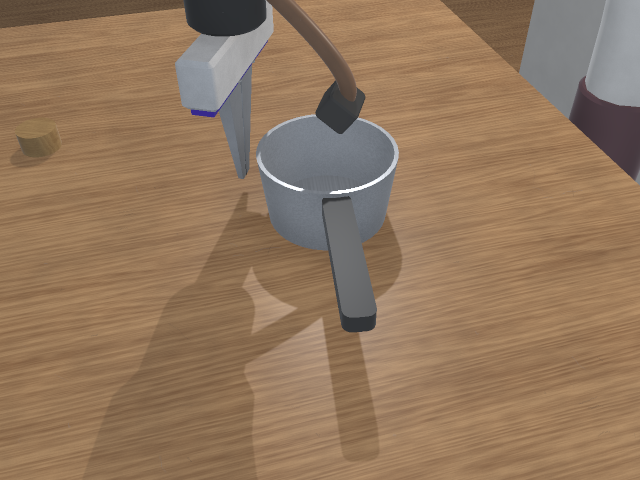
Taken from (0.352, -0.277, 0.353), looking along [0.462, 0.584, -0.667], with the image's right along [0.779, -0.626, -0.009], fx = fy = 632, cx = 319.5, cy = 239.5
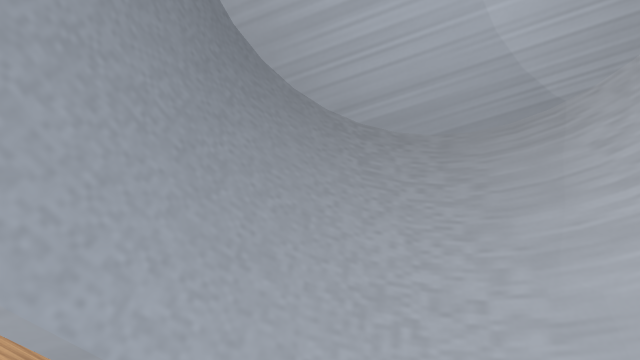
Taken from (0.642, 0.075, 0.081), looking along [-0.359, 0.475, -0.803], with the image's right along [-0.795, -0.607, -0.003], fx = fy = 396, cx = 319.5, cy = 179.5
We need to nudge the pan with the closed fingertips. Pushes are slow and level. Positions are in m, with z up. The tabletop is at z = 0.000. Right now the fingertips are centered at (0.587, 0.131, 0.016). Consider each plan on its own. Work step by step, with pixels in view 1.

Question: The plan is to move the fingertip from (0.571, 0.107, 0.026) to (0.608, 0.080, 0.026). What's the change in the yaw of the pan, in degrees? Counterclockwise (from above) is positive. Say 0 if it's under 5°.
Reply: Center of mass: (328, 193)
Path: (242, 183) to (295, 182)
Looking along the push, its line passes 0.017 m left of the center of mass.
Pushing on the left turns it clockwise.
Answer: -9

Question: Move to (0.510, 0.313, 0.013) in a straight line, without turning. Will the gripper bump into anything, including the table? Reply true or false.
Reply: Path of the gripper's tip: (244, 174) to (81, 123)
Height above the table: 0.016 m to 0.013 m
Nothing is in the way.
Answer: false

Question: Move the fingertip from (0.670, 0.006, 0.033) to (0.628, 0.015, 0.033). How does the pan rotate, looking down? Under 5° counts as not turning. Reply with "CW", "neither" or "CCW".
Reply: Center of mass: (328, 193)
Path: (409, 188) to (363, 202)
Looking along the push, its line passes 0.032 m left of the center of mass.
Pushing on the left turns it clockwise.
Answer: CW

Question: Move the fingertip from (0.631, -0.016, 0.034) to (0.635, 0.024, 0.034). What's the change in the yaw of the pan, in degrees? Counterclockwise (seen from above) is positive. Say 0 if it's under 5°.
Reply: Center of mass: (328, 193)
Path: (393, 219) to (363, 193)
Looking along the push, its line passes 0.018 m right of the center of mass.
Pushing on the right turns it counterclockwise.
Answer: 17

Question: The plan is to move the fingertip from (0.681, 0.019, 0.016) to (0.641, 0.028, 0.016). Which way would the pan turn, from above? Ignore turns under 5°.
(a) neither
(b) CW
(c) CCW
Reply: Center of mass: (328, 193)
Path: (405, 192) to (364, 205)
Looking along the push, its line passes 0.017 m left of the center of mass.
Pushing on the left turns it clockwise.
Answer: b

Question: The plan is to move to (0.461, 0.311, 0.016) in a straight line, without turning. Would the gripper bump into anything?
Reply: Path of the gripper's tip: (244, 174) to (33, 139)
Height above the table: 0.016 m to 0.016 m
After 0.203 m, a finger hits the cylinder at (51, 131).
Answer: Yes.

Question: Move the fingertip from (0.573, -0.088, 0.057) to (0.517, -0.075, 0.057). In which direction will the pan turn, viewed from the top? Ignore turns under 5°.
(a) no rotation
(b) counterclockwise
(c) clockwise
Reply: Center of mass: (328, 193)
Path: (407, 283) to (328, 313)
Looking along the push, its line passes 0.145 m left of the center of mass.
Pushing on the left turns it clockwise.
Answer: c

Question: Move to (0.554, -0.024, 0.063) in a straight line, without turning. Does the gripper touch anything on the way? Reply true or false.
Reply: Path of the gripper's tip: (244, 174) to (322, 239)
Height above the table: 0.016 m to 0.063 m
After 0.033 m, a finger hits the pan at (263, 137).
Answer: true
